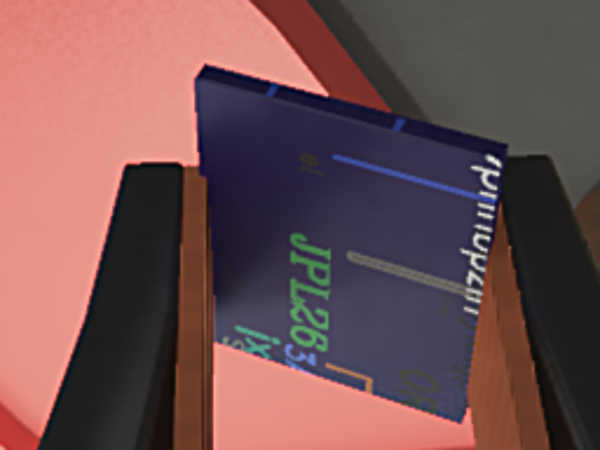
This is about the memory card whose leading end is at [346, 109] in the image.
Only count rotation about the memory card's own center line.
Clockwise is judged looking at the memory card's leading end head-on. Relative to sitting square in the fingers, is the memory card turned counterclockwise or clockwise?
clockwise
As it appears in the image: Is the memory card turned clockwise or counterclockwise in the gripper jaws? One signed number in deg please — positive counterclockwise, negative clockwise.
-24
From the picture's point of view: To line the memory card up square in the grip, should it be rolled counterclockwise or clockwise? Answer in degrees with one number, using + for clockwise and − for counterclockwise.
-24
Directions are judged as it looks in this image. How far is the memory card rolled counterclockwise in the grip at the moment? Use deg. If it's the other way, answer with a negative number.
-24
